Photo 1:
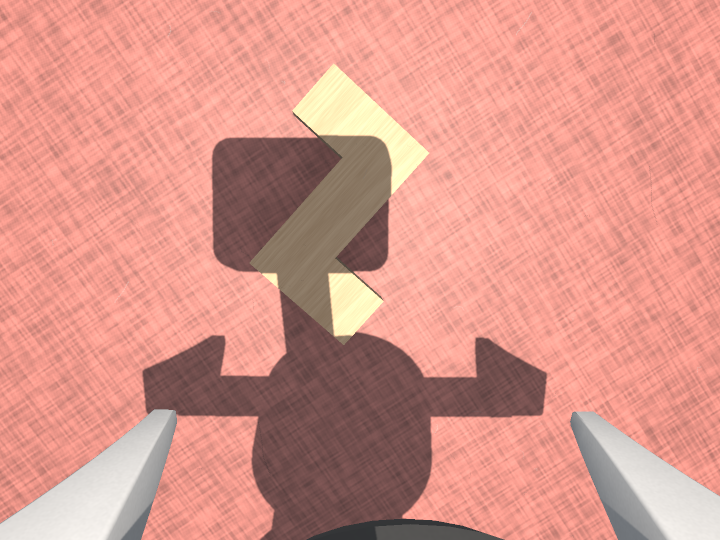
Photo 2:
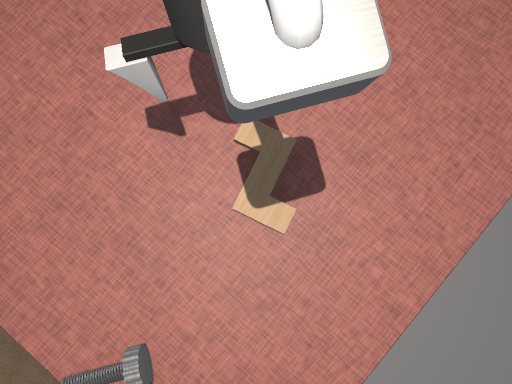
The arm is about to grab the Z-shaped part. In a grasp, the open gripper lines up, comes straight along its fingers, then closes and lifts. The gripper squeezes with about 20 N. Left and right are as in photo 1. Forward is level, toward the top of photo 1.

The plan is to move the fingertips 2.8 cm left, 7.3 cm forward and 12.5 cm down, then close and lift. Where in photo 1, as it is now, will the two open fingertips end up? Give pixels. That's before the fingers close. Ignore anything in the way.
(188, 159) and (404, 164)

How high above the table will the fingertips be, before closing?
0.5 cm

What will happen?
A finger hits the Z-shaped part on the way in.

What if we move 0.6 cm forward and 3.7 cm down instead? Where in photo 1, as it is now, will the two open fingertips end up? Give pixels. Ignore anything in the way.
(210, 353) and (523, 356)

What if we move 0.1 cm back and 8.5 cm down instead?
(239, 338) and (483, 340)

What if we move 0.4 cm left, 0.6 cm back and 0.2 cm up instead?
(159, 442) and (558, 443)

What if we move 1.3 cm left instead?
(125, 416) and (522, 417)

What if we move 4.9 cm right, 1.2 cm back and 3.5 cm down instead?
(367, 409) and (672, 410)

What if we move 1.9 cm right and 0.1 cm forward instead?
(254, 409) and (644, 410)

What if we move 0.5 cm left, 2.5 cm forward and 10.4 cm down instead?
(233, 268) and (462, 271)
